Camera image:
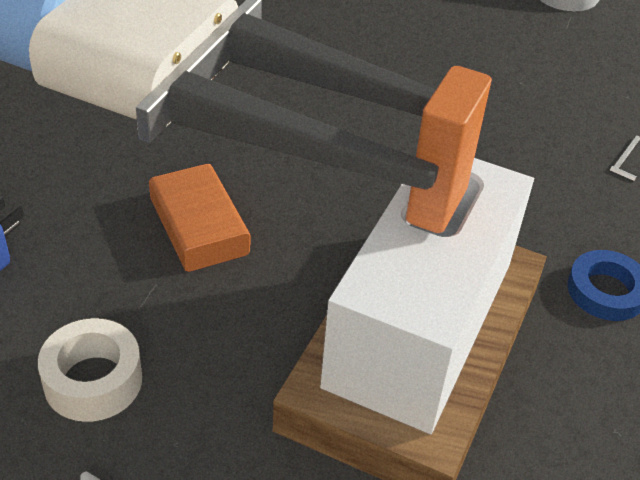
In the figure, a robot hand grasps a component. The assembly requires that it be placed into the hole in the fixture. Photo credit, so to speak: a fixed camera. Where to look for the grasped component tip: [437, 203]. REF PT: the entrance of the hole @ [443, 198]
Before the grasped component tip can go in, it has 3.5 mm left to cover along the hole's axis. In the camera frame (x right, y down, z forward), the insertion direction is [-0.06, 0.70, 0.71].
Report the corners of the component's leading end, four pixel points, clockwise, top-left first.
[433, 173], [468, 185], [440, 234], [404, 221]
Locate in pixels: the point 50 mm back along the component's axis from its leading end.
[455, 108]
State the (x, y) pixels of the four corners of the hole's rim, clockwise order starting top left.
[434, 162], [484, 179], [452, 238], [400, 219]
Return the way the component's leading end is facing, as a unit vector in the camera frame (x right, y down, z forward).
[-0.06, 0.70, 0.71]
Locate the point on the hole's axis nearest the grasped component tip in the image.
[444, 192]
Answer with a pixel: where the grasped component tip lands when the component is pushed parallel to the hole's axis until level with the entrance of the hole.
[435, 209]
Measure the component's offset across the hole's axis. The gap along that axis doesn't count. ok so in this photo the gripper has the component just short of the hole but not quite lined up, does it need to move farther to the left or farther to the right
farther to the right
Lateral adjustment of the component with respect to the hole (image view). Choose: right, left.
Right
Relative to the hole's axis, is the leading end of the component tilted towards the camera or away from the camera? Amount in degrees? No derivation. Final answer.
0 degrees
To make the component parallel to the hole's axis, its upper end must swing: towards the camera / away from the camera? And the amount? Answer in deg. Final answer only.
0 degrees
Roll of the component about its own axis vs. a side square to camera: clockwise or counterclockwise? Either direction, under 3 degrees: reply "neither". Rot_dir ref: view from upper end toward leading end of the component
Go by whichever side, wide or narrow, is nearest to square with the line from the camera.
Clockwise
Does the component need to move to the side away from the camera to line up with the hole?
Yes
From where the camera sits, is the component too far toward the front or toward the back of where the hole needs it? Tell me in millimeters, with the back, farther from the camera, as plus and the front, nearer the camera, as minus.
-7.3 mm
